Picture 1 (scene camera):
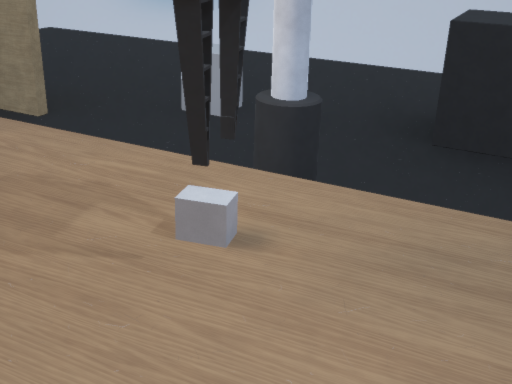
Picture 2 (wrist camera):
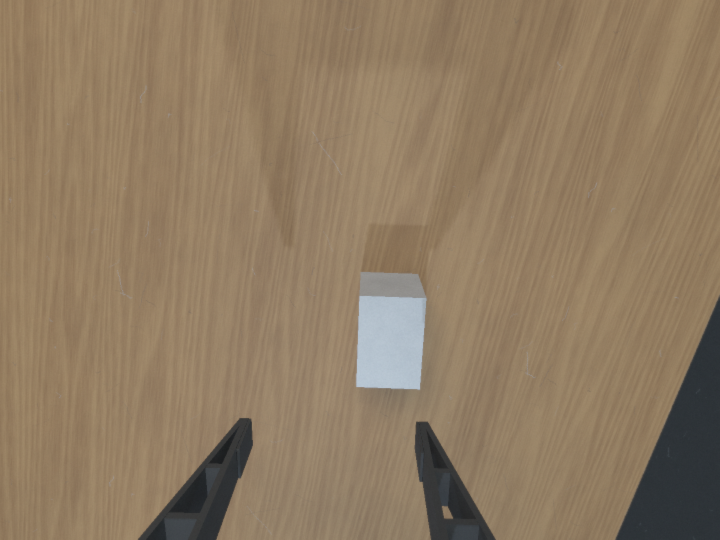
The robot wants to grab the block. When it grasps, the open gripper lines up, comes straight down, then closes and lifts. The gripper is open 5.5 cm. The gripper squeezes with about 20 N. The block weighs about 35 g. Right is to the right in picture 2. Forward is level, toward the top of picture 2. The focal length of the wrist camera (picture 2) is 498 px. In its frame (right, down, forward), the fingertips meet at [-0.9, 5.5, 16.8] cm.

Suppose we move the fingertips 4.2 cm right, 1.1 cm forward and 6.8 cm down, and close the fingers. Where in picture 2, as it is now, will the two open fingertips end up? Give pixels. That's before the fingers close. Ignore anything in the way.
[373, 325] and [493, 327]

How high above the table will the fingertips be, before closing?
1.1 cm

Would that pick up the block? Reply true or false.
false

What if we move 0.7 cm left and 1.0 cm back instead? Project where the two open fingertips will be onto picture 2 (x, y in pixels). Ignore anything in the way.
[234, 457] and [394, 460]

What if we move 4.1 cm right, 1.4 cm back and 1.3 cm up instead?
[372, 495] and [545, 498]

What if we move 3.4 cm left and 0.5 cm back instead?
[153, 442] and [314, 446]

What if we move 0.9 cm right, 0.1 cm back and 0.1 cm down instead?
[278, 433] and [440, 436]

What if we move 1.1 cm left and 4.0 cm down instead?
[248, 375] and [380, 377]

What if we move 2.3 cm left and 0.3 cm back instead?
[186, 439] and [347, 442]

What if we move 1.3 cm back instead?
[254, 464] and [414, 467]
